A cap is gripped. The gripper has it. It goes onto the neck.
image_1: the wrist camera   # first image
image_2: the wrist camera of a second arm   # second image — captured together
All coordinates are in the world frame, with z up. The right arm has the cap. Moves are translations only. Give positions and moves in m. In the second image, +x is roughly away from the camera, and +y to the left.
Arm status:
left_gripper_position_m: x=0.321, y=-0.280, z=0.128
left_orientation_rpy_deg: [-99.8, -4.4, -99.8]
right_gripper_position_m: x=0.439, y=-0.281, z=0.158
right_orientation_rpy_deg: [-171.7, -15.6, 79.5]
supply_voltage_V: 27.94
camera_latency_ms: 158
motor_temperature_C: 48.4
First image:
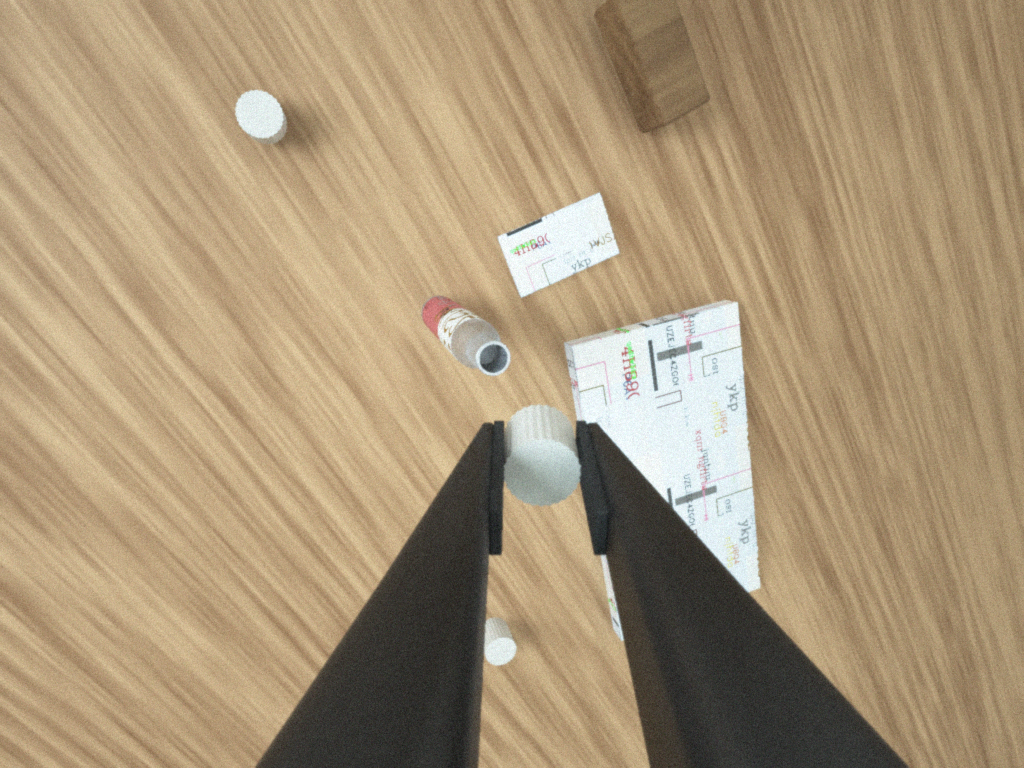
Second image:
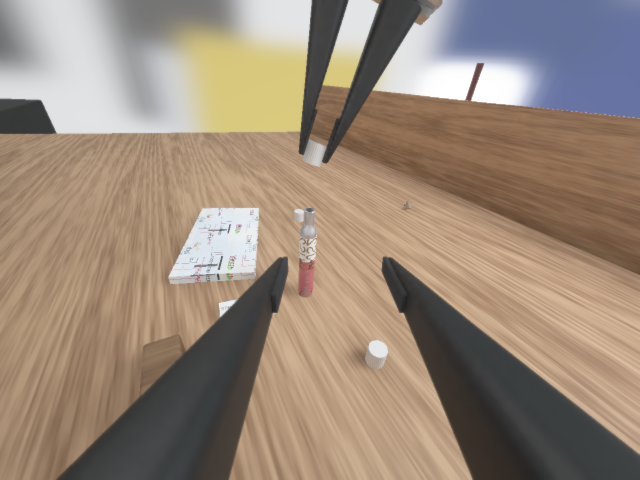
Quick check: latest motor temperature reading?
48.4 C

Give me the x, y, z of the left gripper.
x=0.321, y=-0.280, z=0.128

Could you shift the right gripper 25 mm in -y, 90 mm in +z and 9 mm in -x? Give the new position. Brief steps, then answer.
Now at x=0.439, y=-0.281, z=0.158
Move by x=-0.009, y=-0.025, z=0.090
x: 0.439 - 0.009 = 0.430
y: -0.281 - 0.025 = -0.306
z: 0.158 + 0.090 = 0.248
Answer: x=0.430, y=-0.306, z=0.248
